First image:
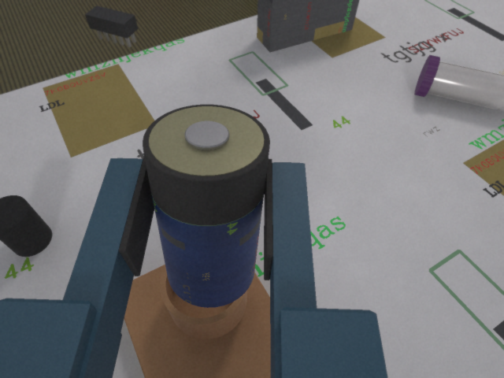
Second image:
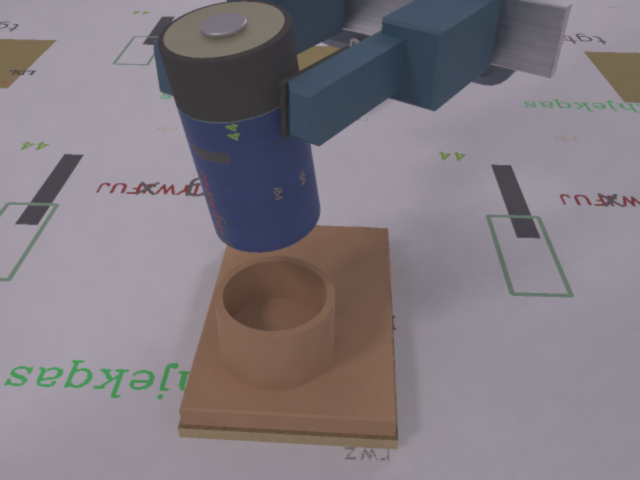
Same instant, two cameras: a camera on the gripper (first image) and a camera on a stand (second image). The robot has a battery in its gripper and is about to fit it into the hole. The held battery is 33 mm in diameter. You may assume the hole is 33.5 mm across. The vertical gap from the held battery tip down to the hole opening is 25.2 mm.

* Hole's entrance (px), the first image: (203, 279)
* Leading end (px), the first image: (211, 267)
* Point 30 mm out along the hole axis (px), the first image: (196, 248)
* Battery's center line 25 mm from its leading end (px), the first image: (210, 225)
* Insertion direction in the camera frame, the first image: [0.00, 0.59, 0.81]
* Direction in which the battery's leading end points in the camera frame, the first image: [-0.05, 0.71, 0.70]
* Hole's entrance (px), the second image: (275, 293)
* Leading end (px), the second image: (267, 215)
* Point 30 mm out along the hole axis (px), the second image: (271, 217)
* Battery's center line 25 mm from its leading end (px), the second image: (252, 149)
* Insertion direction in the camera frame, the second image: [-0.01, 0.80, 0.60]
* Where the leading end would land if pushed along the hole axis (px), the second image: (270, 278)
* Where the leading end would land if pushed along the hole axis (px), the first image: (215, 291)

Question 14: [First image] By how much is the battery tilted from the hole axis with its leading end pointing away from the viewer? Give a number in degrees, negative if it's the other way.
-8.0

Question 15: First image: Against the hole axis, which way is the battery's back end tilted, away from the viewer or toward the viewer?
Away

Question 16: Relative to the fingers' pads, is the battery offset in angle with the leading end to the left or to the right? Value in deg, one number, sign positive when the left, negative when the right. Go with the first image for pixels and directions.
2.6

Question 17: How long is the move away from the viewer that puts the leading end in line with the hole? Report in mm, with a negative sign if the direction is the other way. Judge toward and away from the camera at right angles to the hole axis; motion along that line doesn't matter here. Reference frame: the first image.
7

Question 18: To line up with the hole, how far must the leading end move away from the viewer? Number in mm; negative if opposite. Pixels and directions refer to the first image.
7
